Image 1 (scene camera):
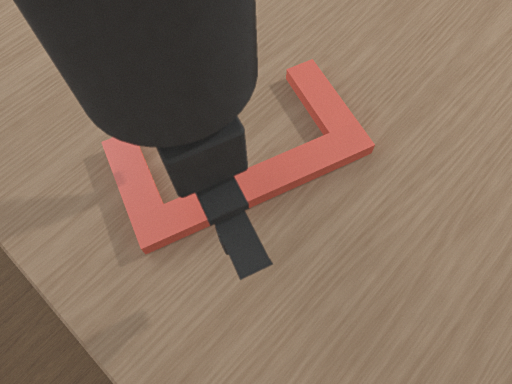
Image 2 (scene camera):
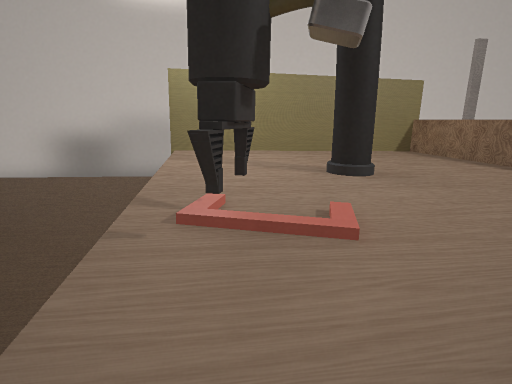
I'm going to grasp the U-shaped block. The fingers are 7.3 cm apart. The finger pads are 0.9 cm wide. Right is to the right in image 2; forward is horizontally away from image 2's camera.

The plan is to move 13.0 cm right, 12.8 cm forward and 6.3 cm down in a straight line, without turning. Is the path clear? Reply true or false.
false
